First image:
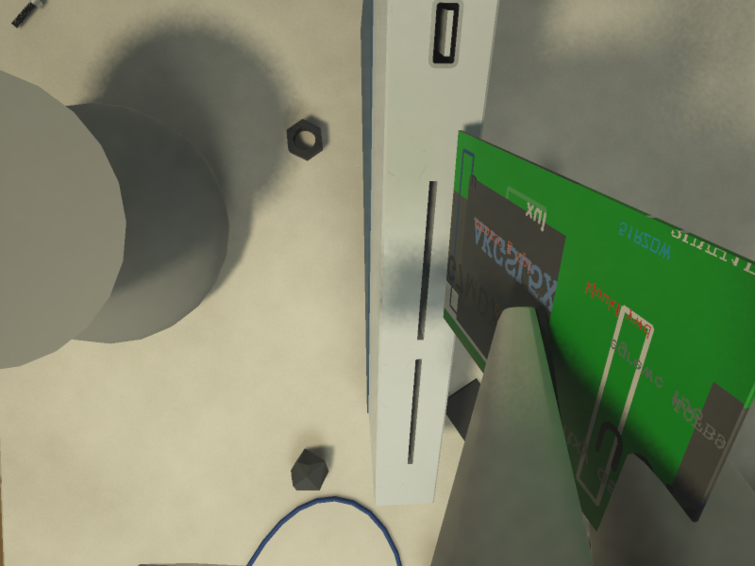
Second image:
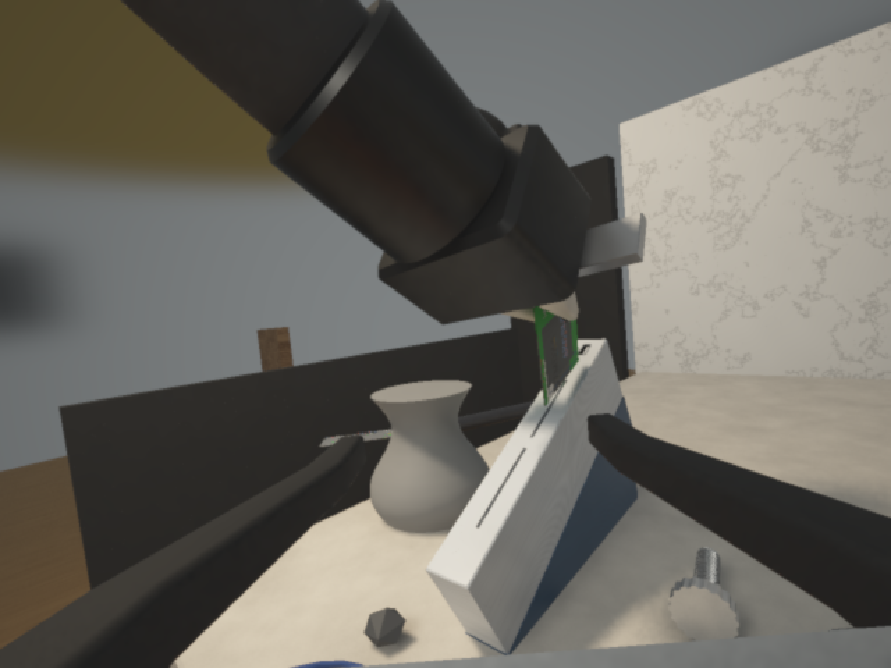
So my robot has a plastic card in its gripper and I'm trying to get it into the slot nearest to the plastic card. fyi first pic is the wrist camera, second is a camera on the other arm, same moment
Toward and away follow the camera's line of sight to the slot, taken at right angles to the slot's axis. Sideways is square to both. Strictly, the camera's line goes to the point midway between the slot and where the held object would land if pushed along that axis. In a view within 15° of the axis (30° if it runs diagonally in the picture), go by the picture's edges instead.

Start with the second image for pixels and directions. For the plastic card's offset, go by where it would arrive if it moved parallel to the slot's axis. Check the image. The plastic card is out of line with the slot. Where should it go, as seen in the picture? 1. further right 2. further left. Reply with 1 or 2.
2
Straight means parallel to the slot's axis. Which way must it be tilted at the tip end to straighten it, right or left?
right
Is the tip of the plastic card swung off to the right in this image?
No.
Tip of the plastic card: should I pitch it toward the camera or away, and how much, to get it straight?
Toward, 2°
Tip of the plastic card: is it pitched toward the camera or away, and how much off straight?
Away, 2°
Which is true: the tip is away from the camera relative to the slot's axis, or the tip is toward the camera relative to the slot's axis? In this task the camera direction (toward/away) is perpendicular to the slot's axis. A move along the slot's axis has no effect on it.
Away
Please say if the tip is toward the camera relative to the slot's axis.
No
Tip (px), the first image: [451, 232]
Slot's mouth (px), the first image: [426, 268]
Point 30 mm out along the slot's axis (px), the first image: [444, 329]
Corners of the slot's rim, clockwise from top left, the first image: [429, 181], [437, 181], [423, 339], [417, 339]
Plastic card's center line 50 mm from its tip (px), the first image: [552, 327]
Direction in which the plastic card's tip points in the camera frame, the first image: [-0.25, -0.44, 0.86]
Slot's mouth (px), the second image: [549, 406]
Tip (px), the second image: [562, 382]
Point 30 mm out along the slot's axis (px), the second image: [535, 368]
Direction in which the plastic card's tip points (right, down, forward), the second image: [0.19, 0.87, 0.46]
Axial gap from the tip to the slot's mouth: 7.6 mm
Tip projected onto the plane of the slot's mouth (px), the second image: [565, 391]
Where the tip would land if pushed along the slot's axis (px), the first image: [446, 220]
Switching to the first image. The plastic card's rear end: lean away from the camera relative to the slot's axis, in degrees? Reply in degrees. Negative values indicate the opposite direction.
-1
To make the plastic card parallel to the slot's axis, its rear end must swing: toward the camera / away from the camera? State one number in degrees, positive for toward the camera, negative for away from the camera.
-1
